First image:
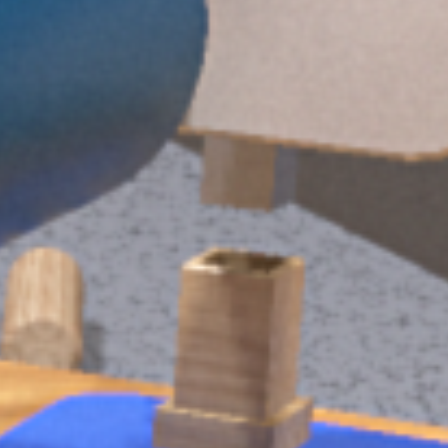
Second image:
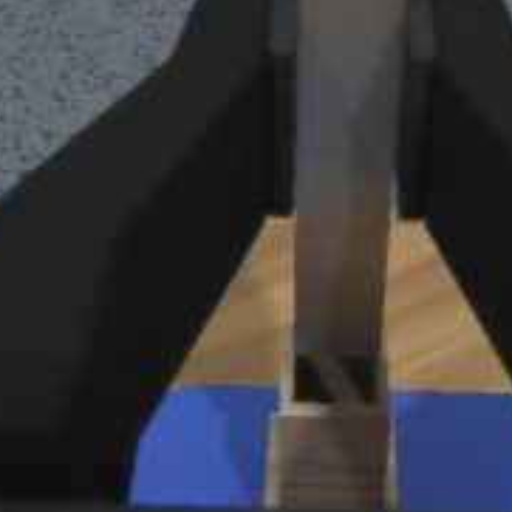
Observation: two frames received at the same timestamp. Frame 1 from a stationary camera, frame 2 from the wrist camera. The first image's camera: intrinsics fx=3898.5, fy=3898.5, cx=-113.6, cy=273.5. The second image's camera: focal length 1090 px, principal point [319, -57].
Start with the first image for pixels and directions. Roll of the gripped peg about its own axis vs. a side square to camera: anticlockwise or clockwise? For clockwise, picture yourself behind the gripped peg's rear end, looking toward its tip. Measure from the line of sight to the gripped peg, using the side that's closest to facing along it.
clockwise

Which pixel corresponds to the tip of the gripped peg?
[247, 201]

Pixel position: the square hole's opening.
[243, 261]

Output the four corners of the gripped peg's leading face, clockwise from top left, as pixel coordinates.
[199, 203], [224, 190], [294, 199], [271, 212]

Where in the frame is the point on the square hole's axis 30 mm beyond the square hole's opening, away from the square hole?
[257, 48]

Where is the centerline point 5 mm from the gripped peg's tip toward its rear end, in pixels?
[250, 166]

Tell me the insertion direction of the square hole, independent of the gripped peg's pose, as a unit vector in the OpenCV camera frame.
[-0.04, 0.97, 0.23]

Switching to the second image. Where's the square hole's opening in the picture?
[335, 368]

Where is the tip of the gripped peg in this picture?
[336, 321]

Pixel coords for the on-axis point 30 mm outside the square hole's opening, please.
[342, 187]

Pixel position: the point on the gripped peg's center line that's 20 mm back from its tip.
[342, 197]

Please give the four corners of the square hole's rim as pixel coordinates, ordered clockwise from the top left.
[295, 333], [376, 335], [378, 405], [291, 403]

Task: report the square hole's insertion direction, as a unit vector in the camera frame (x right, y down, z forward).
[-0.02, 0.87, 0.49]

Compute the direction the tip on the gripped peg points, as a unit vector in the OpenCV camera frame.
[-0.02, 0.87, 0.49]

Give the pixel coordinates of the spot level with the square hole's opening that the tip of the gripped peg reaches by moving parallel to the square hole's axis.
[335, 368]

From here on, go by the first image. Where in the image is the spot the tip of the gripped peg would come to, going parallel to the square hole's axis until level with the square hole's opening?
[243, 261]
